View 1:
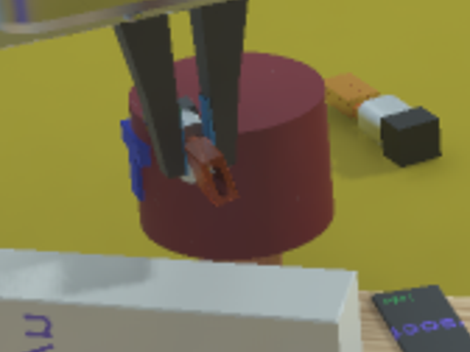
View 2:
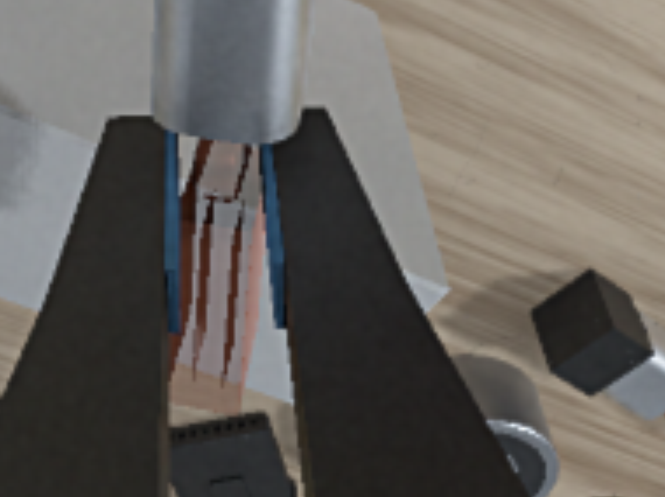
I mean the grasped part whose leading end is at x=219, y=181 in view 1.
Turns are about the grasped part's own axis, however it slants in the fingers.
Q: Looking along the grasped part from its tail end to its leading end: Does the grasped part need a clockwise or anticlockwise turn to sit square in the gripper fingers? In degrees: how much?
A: Anticlockwise, 12°
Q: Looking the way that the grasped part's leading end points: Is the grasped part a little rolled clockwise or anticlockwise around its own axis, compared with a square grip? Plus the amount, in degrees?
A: Clockwise, 12°
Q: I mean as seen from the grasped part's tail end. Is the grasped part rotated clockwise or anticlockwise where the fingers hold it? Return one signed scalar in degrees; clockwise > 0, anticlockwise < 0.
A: 12
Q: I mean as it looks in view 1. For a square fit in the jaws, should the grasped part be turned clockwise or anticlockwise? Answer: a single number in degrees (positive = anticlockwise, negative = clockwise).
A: -12
